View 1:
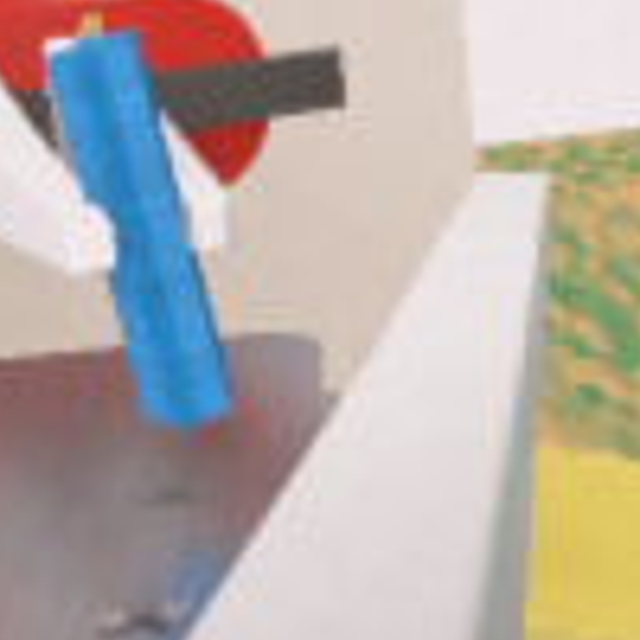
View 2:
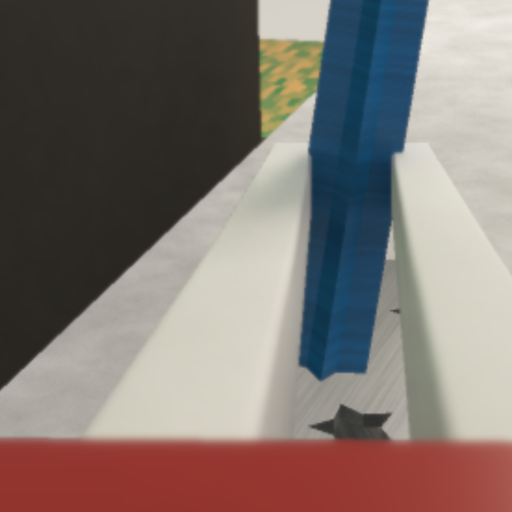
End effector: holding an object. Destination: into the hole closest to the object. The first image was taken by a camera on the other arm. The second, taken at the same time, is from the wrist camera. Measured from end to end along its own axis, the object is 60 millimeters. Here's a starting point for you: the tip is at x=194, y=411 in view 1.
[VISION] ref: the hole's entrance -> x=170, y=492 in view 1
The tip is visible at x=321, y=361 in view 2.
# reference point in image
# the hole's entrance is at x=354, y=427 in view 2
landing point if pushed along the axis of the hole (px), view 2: x=322, y=427
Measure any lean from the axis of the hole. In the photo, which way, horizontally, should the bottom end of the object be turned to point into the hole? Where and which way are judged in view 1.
Left
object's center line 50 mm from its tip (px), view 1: x=110, y=108
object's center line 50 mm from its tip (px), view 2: x=370, y=55
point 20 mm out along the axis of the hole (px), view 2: x=354, y=314
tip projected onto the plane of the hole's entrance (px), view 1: x=203, y=484
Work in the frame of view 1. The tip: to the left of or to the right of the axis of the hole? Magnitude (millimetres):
right, 5.1 mm
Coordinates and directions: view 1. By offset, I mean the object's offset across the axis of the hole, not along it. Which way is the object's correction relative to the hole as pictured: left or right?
Left
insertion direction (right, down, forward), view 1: [0.08, 0.97, 0.21]
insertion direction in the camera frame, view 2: [0.01, 0.96, 0.28]
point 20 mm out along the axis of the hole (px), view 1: x=155, y=369
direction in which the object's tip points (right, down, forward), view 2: [-0.15, 0.96, 0.23]
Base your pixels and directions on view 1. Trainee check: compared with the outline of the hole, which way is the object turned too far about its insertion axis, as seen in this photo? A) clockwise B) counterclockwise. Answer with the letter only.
B
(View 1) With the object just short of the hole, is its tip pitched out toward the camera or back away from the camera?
Back away from the camera
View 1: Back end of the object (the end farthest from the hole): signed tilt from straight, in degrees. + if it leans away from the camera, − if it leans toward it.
-5°
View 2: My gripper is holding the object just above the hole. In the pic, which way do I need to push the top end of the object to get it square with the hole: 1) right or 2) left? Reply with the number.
2
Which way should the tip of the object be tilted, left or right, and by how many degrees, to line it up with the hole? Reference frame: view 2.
Right, 9 degrees
